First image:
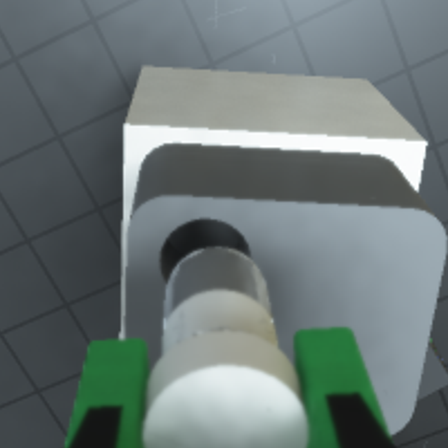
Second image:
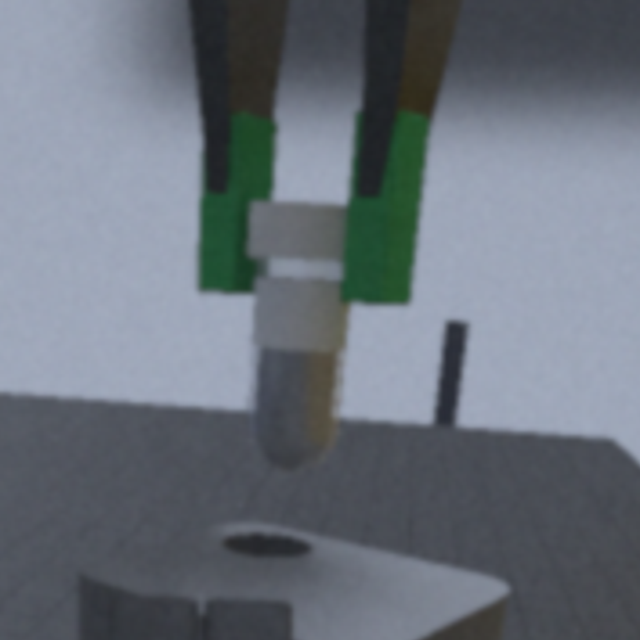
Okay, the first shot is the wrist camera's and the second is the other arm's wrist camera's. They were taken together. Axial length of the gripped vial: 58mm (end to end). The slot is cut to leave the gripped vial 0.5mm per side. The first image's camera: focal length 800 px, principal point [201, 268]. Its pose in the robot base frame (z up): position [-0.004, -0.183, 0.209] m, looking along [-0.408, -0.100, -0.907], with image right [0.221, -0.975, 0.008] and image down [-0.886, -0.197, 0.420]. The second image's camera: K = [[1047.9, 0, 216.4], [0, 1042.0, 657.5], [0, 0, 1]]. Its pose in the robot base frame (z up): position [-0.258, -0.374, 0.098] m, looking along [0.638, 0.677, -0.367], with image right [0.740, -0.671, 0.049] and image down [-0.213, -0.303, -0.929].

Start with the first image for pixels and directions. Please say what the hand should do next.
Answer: Shift the gripped vial 2.1 mm left and 4.4 mm away from the camera. Then push it straight in.
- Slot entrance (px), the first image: [205, 261]
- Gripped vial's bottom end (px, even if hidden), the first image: [215, 275]
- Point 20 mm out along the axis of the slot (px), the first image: [206, 298]
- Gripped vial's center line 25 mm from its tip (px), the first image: [218, 331]
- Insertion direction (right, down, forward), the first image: [-0.01, -0.42, 0.91]
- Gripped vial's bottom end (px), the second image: [288, 471]
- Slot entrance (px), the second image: [267, 544]
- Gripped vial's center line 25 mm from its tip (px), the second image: [297, 363]
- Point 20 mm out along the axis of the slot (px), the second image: [272, 462]
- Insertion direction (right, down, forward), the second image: [-0.05, 0.93, 0.37]
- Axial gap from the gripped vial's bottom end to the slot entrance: 17.6 mm
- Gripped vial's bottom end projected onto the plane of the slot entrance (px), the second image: [283, 542]
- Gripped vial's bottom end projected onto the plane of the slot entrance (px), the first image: [213, 244]

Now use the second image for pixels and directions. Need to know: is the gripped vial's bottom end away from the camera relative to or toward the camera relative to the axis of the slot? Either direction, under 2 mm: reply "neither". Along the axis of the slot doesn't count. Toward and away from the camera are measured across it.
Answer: Away

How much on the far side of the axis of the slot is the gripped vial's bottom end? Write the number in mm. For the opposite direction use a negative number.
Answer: 2.9

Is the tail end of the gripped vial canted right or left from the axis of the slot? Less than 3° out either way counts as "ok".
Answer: ok
